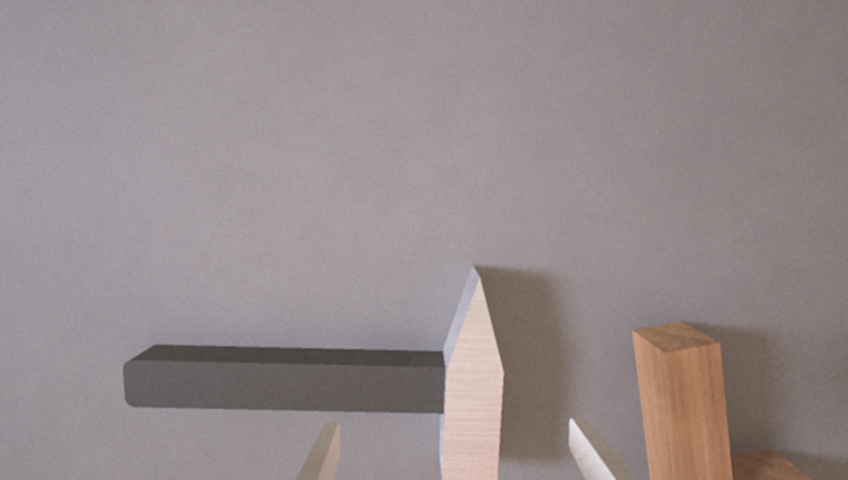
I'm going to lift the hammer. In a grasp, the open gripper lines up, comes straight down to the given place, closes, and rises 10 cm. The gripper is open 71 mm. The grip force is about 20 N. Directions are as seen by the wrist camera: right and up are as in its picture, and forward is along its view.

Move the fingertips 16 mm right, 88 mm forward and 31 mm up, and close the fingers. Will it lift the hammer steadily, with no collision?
No.
